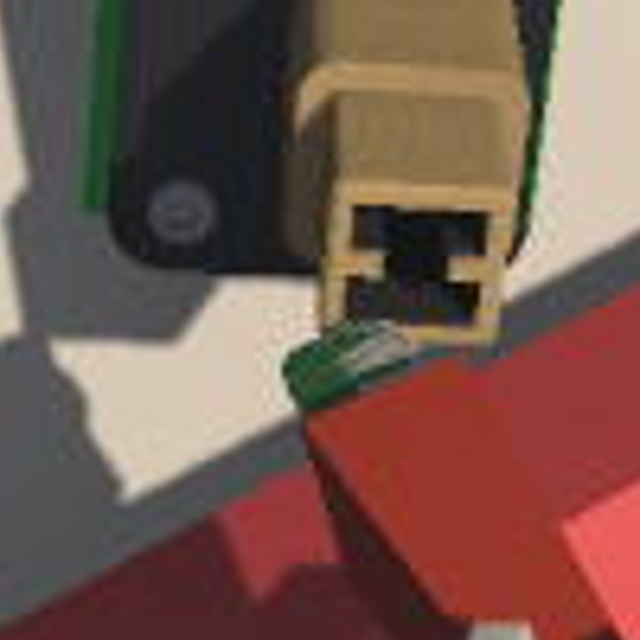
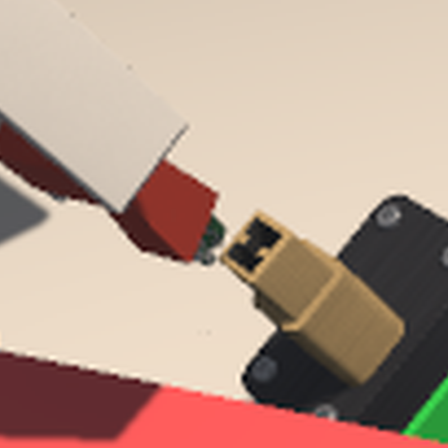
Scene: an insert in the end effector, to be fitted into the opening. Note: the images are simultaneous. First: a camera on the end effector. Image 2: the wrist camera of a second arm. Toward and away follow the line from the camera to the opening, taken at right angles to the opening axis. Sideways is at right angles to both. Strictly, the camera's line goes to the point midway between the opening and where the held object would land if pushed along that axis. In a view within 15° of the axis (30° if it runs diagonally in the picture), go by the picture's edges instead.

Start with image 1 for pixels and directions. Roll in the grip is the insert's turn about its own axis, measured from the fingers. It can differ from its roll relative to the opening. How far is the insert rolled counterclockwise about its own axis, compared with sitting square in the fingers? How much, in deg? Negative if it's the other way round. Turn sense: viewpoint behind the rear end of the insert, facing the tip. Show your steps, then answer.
Across its tip, its midline runs from (300, 373) to (359, 347)
Square in the fingers, that would run from (299, 370) to (359, 350)
So it's rolled about 6° counterclockwise
Final answer: 6
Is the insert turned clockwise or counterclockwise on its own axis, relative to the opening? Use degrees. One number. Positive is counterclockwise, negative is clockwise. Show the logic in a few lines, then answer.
Across its tip, its midline runs from (300, 373) to (359, 347)
Matched to the opening, that would run from (299, 364) to (359, 356)
So it's rolled about 19° counterclockwise
Final answer: 19
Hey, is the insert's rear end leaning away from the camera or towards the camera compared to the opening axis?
Away
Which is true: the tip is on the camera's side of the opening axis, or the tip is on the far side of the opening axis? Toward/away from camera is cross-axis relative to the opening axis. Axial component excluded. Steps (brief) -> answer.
Image 1: tip at (329, 360), opening at (415, 267)
Image 2: tip at (208, 248), opening at (253, 245)
Let g be the gap along the axis, d the offset away from image 1's camera, and s the offset to the right in image 1
s ≈ -5.6 mm
In image 1 it looks 5.2 mm out along the axis: 0.49 g + 0.87 d + 0.03 s = 5.2
In image 2 it looks 5.2 mm out along the axis: 0.76 g - 0.15 d - 0.63 s = 5.2
Solving: g = 3.1 mm, d = 4.4 mm
Final answer: Far side
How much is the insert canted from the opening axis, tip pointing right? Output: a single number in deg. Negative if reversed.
-19
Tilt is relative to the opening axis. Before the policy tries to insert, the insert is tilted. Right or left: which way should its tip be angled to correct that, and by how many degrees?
Right, 19 degrees
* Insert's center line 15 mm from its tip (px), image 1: (418, 490)
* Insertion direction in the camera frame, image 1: [-0.22, -0.39, 0.89]
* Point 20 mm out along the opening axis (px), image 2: (184, 182)
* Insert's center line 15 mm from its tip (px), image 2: (173, 217)
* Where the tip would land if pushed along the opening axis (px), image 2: (219, 257)
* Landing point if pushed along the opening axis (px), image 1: (329, 335)
